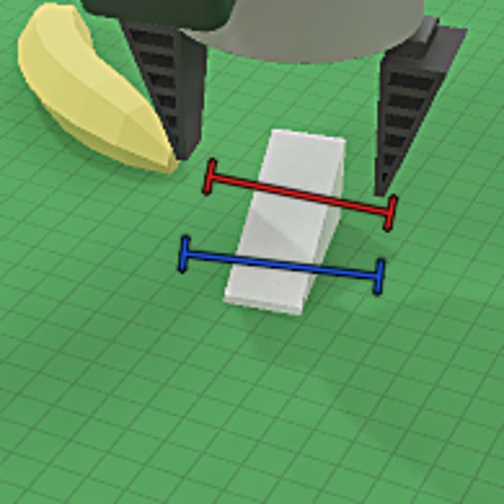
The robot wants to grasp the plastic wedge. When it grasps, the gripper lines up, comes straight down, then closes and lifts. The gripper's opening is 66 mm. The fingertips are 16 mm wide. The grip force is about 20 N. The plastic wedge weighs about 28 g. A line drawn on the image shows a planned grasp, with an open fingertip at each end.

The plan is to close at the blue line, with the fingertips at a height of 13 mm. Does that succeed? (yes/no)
no
